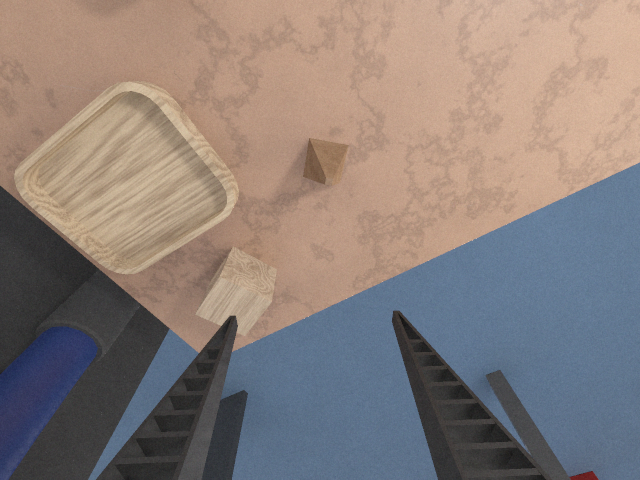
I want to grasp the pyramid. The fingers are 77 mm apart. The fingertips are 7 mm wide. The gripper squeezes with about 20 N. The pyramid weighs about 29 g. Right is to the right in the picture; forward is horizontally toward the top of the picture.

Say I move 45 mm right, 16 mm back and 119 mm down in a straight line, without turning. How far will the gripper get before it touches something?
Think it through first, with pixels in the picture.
Path of the gripper's tip: (315, 318) to (364, 233)
Height above the table: 212 mm to 94 mm
Nothing is in the way.
Answer: All the way
